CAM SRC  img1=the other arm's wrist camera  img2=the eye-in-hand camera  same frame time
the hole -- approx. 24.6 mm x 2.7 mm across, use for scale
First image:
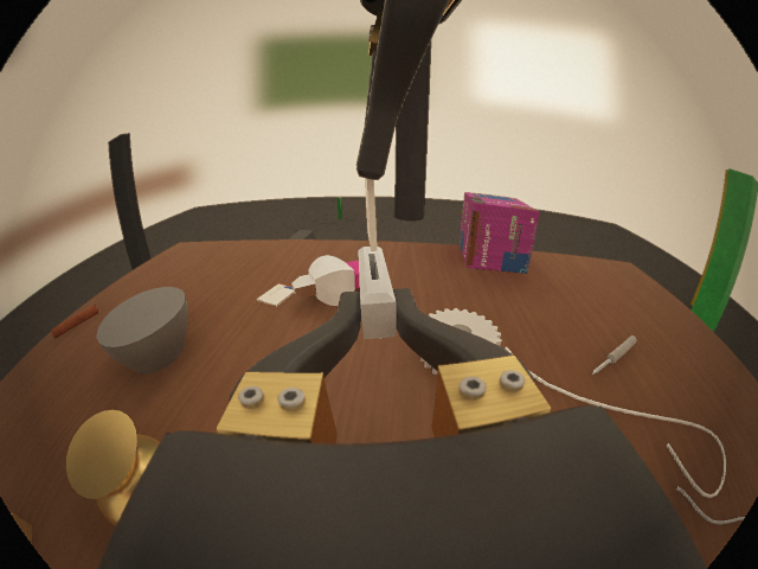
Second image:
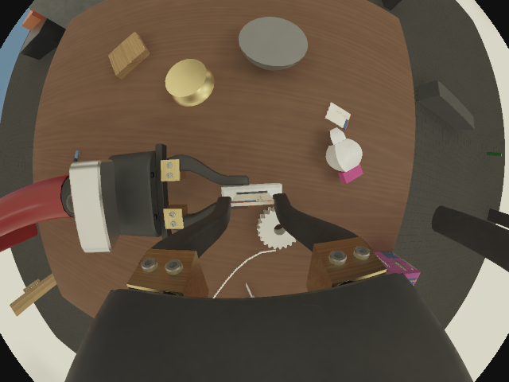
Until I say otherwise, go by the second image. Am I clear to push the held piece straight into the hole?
Yes. It's lined up and straight, so slide it straight in.
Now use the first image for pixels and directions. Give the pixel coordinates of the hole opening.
[373, 265]
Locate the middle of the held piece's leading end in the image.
[371, 239]
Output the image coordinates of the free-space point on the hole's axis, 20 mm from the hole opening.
[370, 213]
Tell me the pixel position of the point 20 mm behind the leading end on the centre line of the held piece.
[369, 185]
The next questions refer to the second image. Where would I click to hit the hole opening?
[251, 193]
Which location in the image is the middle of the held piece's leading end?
[251, 195]
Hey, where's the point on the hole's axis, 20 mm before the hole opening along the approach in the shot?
[252, 197]
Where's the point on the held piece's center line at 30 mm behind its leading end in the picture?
[252, 203]
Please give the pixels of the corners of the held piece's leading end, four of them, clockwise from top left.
[235, 194], [268, 192], [268, 195], [235, 197]
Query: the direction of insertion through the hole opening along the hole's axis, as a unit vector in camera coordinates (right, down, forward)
[-0.02, -0.12, 0.99]
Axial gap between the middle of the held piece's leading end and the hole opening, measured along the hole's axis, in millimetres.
10 mm
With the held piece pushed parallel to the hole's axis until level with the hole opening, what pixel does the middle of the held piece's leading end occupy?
[251, 193]
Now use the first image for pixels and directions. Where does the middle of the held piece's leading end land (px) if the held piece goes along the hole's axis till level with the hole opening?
[373, 265]
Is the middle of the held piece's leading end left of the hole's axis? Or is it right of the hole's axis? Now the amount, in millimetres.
0 mm
